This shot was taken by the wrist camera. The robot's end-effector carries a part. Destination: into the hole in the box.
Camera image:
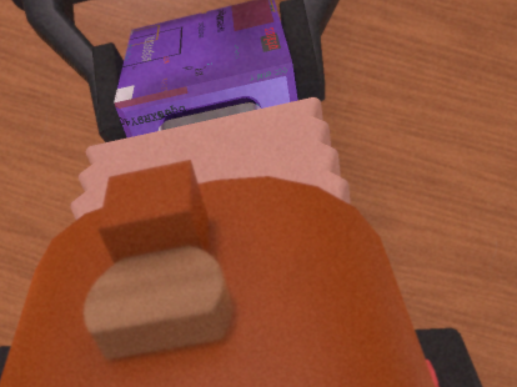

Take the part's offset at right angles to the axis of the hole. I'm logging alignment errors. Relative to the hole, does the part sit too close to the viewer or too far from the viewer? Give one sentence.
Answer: It sits too close to the viewer.

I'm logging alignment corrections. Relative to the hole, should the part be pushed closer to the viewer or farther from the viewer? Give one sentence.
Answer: It should be pushed farther from the viewer.

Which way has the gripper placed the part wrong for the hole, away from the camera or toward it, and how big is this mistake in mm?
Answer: Toward the camera, 11 mm.
